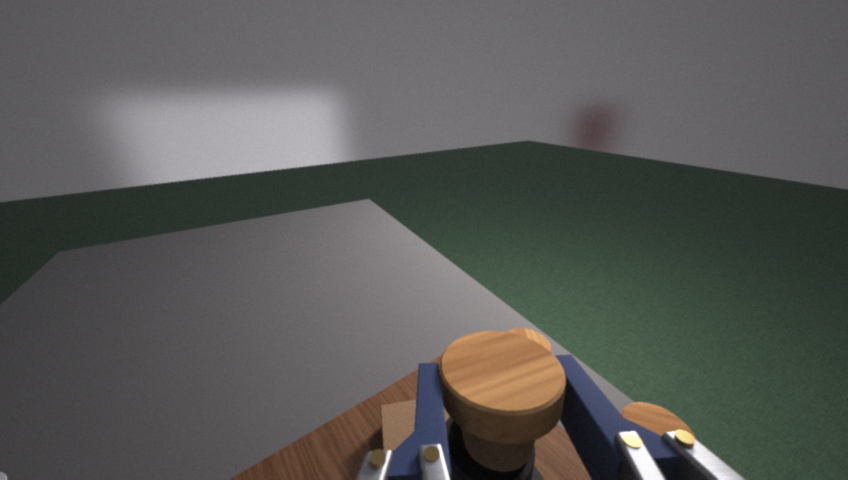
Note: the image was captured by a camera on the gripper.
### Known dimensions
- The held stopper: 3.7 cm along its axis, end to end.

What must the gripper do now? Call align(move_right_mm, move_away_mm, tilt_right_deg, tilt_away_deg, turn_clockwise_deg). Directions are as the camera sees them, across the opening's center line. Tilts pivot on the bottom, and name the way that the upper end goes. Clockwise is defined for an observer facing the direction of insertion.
align(-3.9, 1.1, 3, -6, 0)

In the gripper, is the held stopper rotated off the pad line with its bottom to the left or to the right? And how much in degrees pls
0 deg

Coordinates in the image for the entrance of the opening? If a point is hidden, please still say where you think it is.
(487, 441)

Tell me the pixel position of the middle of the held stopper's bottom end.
(497, 438)

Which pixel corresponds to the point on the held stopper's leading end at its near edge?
(494, 470)

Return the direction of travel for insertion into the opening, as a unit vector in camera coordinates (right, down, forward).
[0.02, 0.91, 0.42]

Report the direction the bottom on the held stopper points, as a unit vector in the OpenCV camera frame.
[0.04, 0.95, 0.30]

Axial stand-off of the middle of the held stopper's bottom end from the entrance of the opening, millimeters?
4.6 mm

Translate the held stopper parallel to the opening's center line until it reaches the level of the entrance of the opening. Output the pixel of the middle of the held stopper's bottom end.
(496, 445)

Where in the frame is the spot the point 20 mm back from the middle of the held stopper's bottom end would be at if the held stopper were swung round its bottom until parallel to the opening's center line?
(500, 405)

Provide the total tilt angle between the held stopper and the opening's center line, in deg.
7
